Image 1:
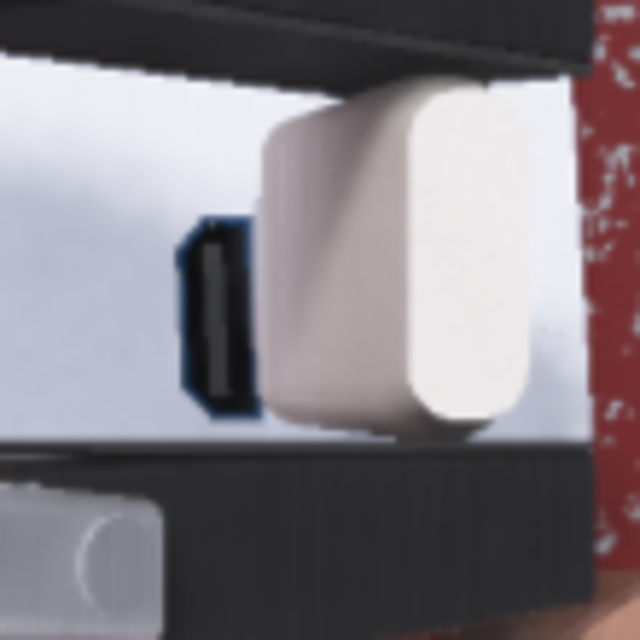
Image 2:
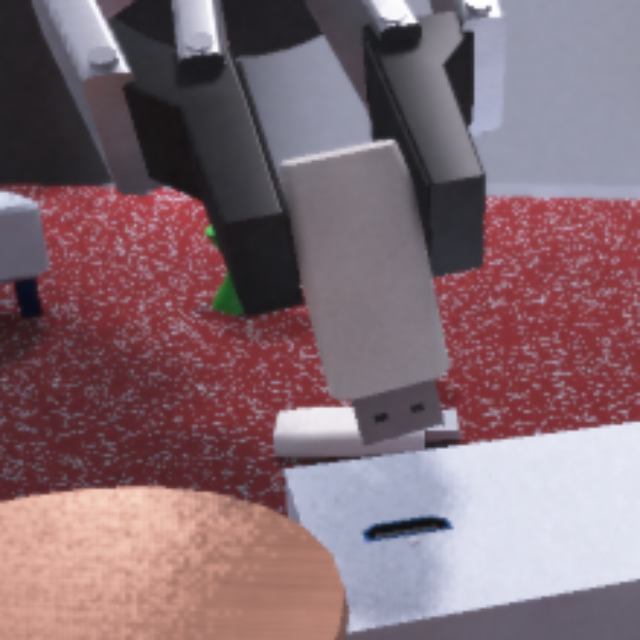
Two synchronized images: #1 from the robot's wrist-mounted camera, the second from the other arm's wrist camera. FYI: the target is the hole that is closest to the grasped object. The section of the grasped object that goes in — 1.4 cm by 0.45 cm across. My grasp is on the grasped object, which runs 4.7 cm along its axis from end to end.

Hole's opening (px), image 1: [218, 318]
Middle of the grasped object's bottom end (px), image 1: [284, 274]
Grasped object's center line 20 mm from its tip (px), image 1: [352, 267]
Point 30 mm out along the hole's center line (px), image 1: [331, 242]
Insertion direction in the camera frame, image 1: [-0.41, 0.13, 0.90]
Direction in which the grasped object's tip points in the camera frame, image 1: [-0.36, -0.03, 0.93]
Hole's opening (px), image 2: [406, 527]
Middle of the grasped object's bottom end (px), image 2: [401, 431]
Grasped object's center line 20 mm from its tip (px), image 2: [376, 319]
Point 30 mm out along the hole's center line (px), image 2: [399, 367]
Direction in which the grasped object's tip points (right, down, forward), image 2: [0.15, 0.91, 0.40]
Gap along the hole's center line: 18.5 mm
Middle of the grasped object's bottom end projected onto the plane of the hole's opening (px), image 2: [406, 527]
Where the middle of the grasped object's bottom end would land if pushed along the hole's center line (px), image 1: [218, 318]

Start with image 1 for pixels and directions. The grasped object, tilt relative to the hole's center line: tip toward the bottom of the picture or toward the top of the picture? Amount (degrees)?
9.1 degrees up

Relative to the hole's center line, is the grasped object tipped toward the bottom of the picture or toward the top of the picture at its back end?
Down

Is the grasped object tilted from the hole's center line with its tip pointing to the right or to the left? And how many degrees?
2.6 degrees right

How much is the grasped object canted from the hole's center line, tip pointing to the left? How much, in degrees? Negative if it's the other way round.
-2.6

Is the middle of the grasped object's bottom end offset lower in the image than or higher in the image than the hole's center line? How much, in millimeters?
0.1 mm lower

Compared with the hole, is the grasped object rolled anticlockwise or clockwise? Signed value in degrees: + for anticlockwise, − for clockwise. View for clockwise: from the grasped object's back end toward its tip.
-0.8

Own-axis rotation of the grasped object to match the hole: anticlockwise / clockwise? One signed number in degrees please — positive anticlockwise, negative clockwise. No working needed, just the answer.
0.8

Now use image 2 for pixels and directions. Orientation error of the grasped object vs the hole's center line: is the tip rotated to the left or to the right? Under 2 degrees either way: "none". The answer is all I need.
Right

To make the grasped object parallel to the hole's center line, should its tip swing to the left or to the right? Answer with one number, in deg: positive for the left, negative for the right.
9.4
